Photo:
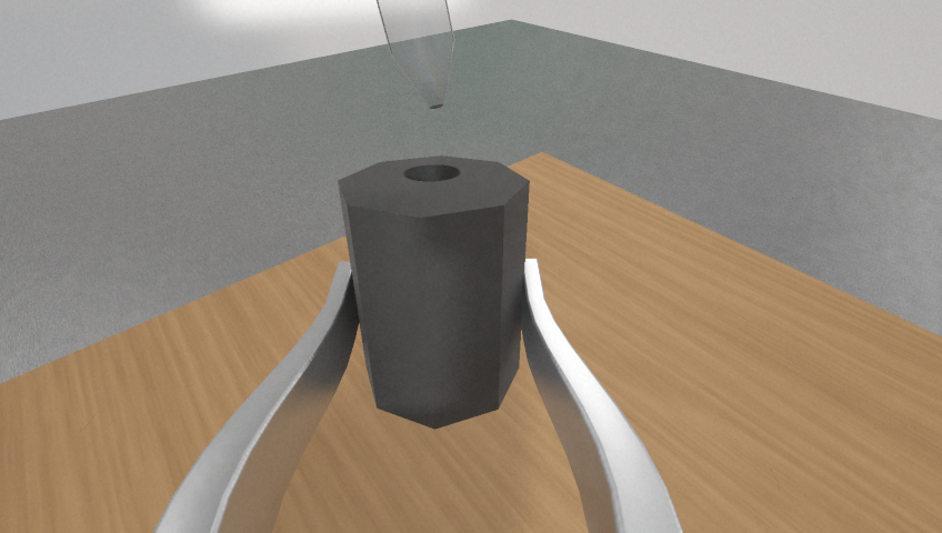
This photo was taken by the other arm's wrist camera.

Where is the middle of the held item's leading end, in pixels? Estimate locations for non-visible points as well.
[436, 106]
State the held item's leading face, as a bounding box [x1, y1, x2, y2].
[429, 104, 444, 109]
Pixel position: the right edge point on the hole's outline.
[460, 171]
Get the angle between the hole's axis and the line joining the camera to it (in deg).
73
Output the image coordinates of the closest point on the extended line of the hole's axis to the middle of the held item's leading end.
[428, 104]
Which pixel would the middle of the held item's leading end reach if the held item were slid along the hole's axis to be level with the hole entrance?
[439, 177]
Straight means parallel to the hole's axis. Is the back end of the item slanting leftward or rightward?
It slants leftward.
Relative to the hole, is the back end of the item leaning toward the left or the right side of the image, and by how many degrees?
Toward the left side, 11 degrees
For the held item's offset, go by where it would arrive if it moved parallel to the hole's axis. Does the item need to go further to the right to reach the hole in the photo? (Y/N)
N
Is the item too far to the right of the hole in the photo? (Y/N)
Y
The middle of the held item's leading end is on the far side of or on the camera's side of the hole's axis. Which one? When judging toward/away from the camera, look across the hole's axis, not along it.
camera's side
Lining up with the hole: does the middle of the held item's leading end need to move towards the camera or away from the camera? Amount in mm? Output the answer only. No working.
4.4 mm away
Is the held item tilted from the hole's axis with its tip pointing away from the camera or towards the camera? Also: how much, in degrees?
3° away
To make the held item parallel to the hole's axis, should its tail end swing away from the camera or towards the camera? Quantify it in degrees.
3° away
